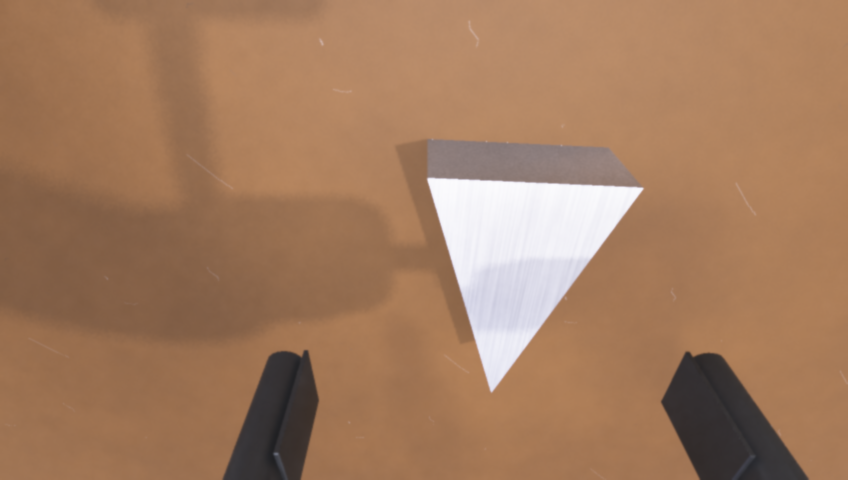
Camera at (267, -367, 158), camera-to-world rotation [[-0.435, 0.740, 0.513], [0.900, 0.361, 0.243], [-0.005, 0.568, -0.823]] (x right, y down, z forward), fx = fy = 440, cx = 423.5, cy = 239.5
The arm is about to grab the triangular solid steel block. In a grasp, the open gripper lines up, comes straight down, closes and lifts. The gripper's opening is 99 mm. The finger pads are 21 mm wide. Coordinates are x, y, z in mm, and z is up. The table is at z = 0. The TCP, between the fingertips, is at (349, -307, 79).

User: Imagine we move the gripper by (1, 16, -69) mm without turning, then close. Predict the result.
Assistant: It's held firmly, and lifts cleanly.

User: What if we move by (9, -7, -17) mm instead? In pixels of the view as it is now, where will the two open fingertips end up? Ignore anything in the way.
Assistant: (295, 341) and (608, 343)

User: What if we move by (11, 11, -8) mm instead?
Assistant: (343, 386) and (663, 387)

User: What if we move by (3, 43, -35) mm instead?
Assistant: (442, 337) and (711, 338)

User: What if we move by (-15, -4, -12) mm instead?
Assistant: (325, 307) and (679, 308)

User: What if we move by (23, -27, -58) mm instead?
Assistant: (263, 269) and (512, 270)

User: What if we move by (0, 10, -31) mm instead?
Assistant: (362, 310) and (653, 311)

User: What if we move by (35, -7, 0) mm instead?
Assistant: (257, 433) and (573, 435)

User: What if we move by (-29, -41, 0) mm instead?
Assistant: (178, 245) and (626, 246)
